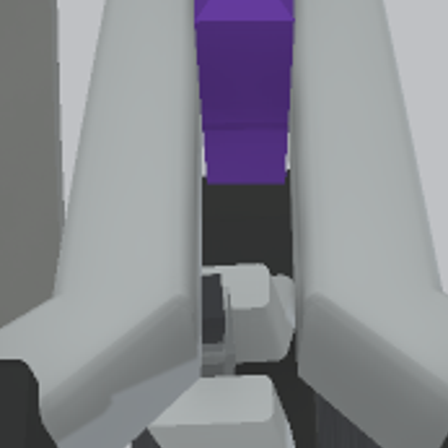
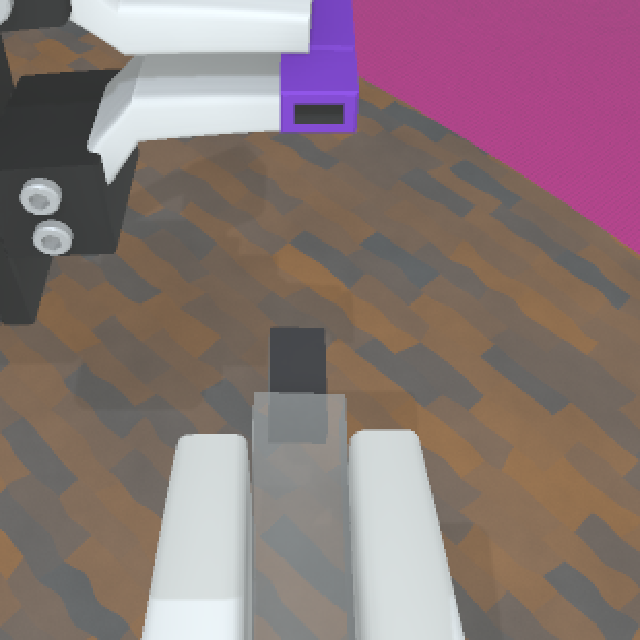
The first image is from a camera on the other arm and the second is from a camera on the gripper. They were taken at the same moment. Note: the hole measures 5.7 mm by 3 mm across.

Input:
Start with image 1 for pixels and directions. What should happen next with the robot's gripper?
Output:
Tilt the held part's tail end 2.6 degrees right, pivoting on its leading end. Turn it 5.0 degrees counterclockwise, as seen from its tail end. Shift the held part 4.0 mm right and 2.4 mm away from the camera. Then guide it straight in.
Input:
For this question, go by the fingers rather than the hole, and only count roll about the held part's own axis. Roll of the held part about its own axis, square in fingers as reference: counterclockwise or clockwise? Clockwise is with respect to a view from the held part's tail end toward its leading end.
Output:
clockwise
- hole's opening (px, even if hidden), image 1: (245, 136)
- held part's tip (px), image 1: (211, 296)
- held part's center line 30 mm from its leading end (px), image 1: (209, 376)
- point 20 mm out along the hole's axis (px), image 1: (246, 234)
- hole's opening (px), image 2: (318, 114)
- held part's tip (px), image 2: (296, 334)
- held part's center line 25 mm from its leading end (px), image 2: (300, 580)
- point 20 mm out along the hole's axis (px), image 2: (321, 232)
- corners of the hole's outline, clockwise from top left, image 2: (293, 103), (344, 103), (343, 124), (293, 124)
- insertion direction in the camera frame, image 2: [-0.05, -0.90, 0.43]
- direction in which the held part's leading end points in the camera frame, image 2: [-0.05, -0.92, 0.39]
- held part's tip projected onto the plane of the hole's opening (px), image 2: (296, 139)
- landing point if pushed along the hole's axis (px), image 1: (198, 164)
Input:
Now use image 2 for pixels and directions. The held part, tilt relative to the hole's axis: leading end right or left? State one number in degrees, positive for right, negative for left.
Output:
0.1
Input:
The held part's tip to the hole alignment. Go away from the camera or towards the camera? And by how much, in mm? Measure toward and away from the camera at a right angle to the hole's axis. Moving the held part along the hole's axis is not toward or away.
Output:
towards, 3.8 mm
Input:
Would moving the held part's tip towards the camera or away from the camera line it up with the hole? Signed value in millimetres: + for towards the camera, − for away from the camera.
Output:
3.8
